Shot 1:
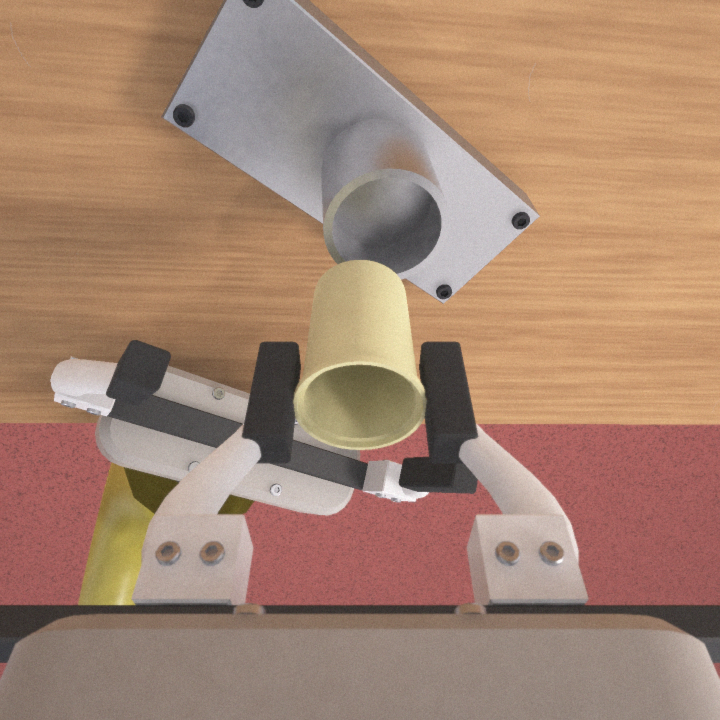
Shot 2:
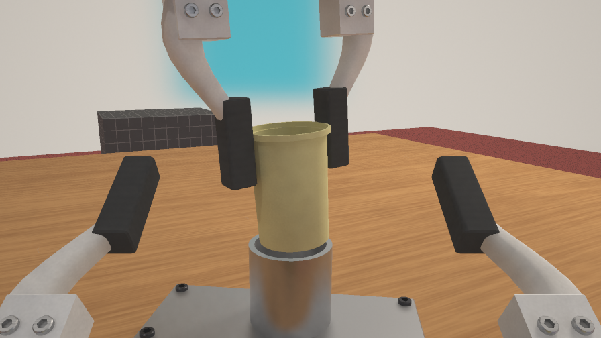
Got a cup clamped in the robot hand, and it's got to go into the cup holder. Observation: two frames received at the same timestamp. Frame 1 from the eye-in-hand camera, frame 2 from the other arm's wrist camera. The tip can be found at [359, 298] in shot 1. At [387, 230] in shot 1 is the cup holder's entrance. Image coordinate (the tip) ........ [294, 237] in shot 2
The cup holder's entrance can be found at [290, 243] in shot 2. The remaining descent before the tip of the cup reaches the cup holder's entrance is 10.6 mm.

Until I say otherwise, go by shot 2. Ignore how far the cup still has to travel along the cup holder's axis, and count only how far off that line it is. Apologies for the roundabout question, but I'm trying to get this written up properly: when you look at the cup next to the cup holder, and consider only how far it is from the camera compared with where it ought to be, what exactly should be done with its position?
Move it farther from the camera
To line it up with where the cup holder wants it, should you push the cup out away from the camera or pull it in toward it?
Push out
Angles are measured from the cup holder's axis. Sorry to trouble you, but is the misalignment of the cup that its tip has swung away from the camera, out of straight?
Yes
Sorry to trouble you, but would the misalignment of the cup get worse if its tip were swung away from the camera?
Yes
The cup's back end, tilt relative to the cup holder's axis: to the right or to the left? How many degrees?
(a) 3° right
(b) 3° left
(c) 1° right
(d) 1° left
b
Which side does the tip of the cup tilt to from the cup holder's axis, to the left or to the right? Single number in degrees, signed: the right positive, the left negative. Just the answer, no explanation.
3
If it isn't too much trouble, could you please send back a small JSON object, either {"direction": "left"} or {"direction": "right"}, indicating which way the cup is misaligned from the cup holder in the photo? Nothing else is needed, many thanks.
{"direction": "right"}
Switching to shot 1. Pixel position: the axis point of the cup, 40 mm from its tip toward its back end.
[359, 394]
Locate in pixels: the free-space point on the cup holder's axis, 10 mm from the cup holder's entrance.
[390, 248]
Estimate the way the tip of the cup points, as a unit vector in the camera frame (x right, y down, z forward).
[0.00, -0.69, 0.72]
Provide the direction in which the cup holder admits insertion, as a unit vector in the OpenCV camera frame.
[-0.07, -0.69, 0.72]
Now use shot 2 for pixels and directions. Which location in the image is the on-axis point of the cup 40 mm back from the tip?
[288, 140]
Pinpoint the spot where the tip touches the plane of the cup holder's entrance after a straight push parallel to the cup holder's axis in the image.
[294, 261]
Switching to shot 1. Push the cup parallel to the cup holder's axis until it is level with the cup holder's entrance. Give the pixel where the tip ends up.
[357, 278]
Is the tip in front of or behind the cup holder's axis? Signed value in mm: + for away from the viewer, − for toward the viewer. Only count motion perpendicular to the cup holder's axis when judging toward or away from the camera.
16
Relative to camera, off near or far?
Far
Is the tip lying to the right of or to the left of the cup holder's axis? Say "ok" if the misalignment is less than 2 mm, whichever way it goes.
left
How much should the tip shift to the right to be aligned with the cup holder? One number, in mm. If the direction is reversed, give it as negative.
11
